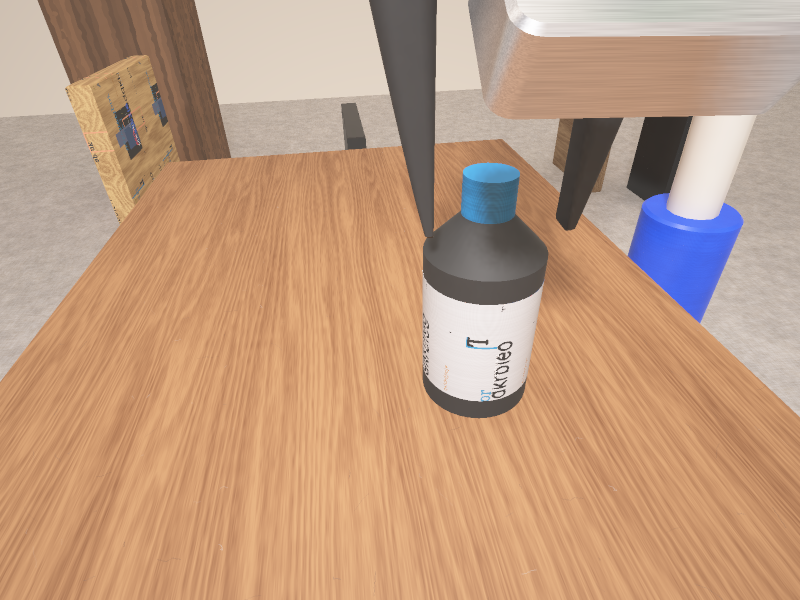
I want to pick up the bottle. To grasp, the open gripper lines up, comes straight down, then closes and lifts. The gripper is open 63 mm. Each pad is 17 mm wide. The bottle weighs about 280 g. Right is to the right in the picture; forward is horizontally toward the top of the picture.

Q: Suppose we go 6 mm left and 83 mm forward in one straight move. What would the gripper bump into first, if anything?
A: Nothing
